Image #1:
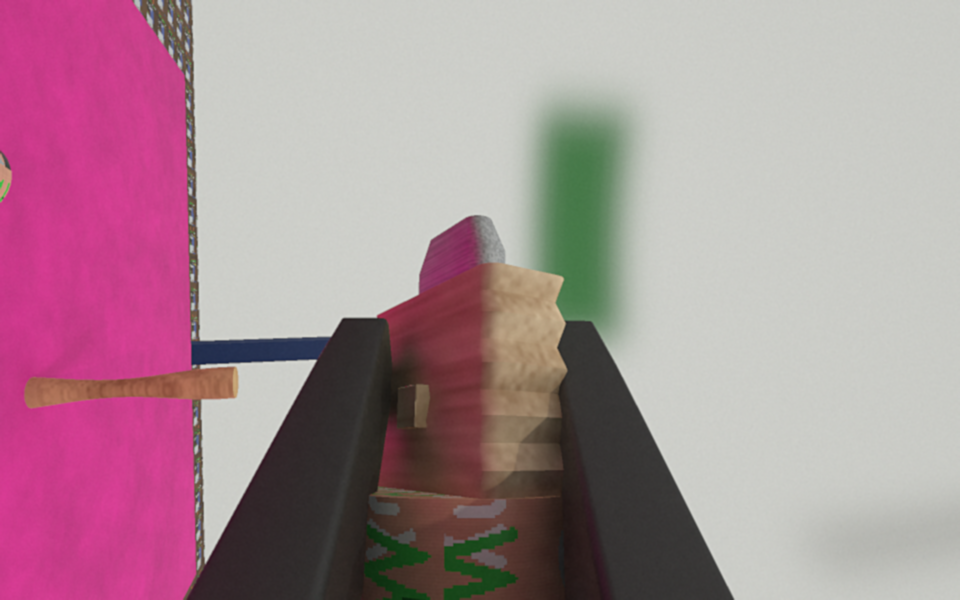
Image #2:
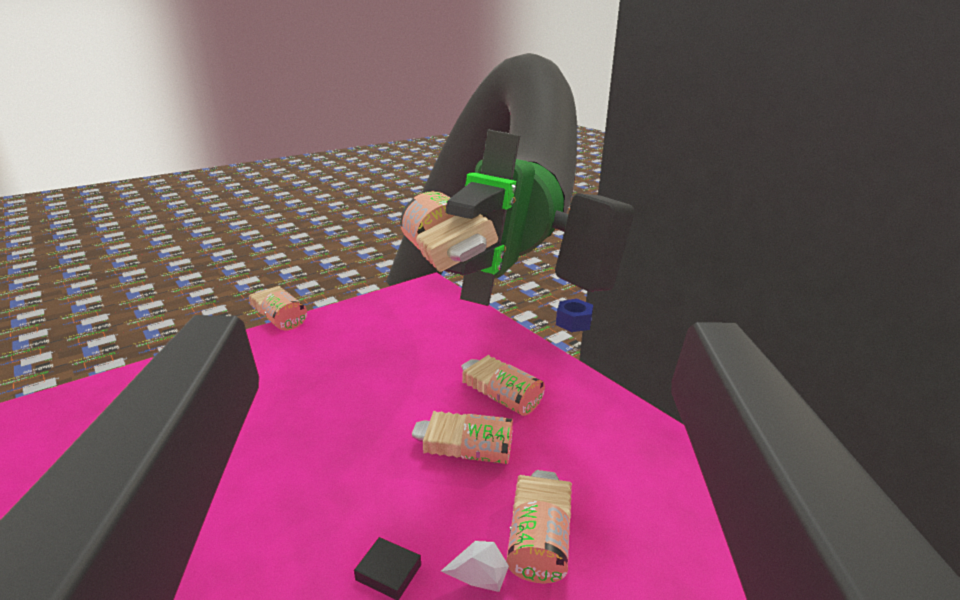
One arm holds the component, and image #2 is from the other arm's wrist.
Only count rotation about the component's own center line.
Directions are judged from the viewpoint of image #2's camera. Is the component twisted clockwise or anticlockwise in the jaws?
anticlockwise
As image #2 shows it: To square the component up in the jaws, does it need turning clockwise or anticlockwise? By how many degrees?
32° clockwise
